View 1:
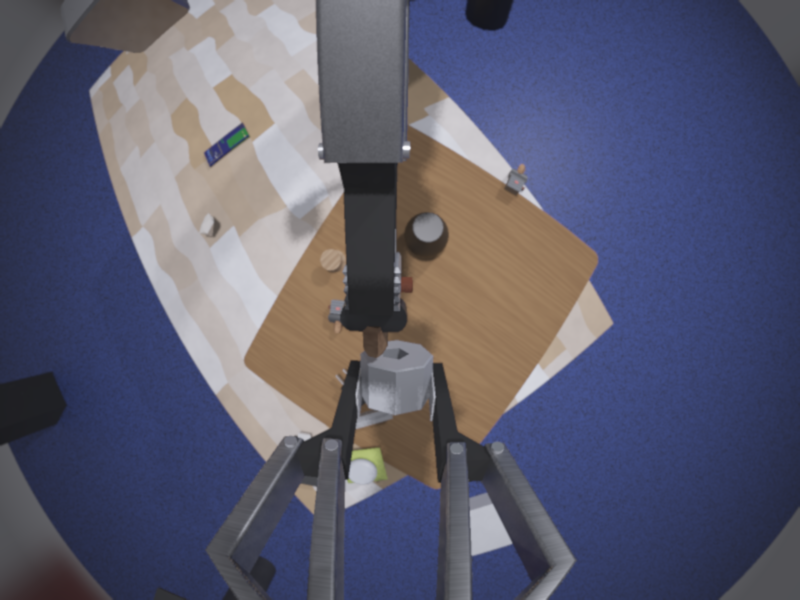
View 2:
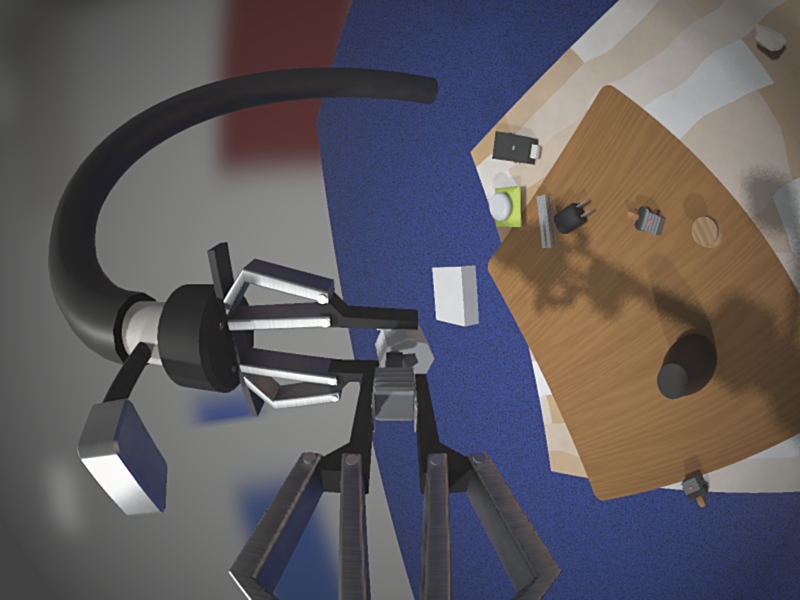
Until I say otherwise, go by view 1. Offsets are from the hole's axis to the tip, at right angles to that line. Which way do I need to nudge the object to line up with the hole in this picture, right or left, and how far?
Right, 9 mm

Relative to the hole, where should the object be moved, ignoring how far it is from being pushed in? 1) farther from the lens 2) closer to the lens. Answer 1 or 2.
1

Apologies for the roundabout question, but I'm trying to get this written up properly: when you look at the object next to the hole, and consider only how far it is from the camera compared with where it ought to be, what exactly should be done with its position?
Move it farther from the camera

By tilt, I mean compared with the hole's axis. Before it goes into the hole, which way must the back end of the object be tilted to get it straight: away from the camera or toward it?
The back end must be tilted 10° away from the camera.
